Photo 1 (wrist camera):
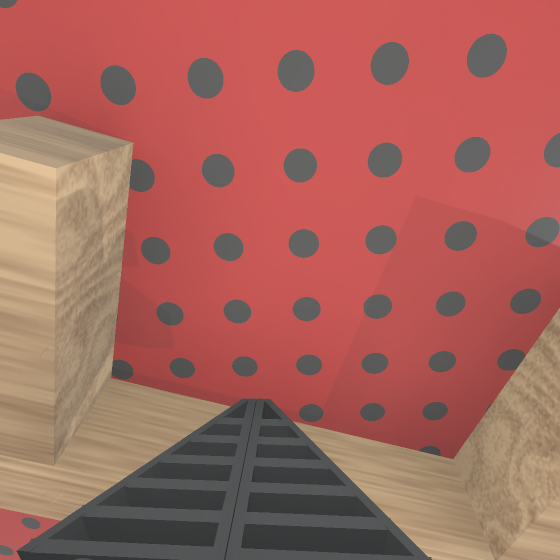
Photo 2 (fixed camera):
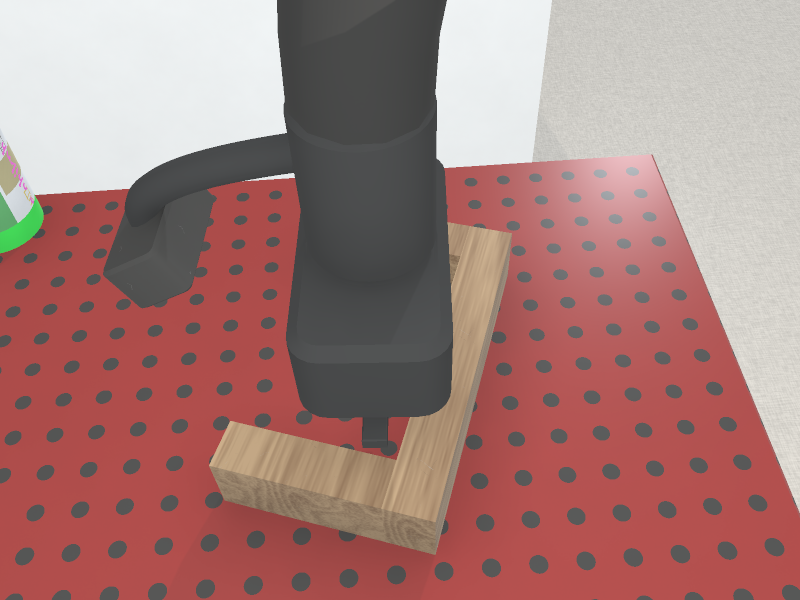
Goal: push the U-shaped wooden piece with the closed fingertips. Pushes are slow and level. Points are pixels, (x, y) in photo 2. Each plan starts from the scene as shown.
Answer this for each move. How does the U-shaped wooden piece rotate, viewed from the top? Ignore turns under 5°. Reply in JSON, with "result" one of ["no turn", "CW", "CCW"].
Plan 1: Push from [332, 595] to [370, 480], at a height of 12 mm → {"result": "no turn"}
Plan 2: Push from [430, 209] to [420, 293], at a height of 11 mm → {"result": "no turn"}
